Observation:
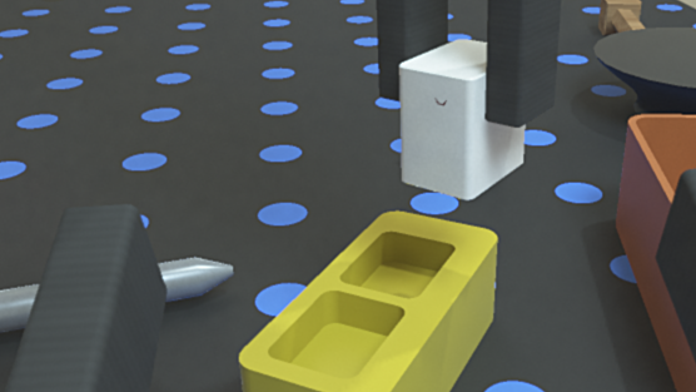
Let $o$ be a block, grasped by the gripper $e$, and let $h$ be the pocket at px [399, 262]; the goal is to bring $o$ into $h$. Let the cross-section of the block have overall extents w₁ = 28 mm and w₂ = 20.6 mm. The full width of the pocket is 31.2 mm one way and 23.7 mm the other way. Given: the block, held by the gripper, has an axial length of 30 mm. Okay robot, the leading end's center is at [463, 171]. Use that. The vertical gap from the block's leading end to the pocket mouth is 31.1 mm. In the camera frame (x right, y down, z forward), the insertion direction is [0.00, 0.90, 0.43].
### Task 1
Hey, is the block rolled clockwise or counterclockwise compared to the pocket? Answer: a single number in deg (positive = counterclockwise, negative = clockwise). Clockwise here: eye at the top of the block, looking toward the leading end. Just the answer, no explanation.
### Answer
-11
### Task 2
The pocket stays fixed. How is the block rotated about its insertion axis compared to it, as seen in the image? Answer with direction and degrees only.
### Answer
clockwise 11 degrees
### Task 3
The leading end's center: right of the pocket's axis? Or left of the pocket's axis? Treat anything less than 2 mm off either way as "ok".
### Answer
Right
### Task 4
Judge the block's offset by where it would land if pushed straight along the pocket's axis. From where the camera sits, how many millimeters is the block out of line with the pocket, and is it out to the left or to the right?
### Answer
17 mm, to the right
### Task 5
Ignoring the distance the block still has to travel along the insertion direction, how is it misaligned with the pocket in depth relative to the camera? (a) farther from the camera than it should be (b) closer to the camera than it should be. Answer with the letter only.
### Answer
b
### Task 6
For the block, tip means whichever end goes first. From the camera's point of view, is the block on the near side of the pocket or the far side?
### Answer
The near side.
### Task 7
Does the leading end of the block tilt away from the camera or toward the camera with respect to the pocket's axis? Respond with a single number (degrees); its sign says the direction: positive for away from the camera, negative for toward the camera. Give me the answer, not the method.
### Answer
0
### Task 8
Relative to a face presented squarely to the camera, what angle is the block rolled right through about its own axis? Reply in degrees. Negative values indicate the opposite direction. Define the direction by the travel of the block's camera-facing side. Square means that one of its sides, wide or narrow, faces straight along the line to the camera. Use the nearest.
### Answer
-31
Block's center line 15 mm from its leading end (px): [464, 116]
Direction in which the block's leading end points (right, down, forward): [0.02, 0.90, 0.43]
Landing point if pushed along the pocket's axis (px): [460, 276]
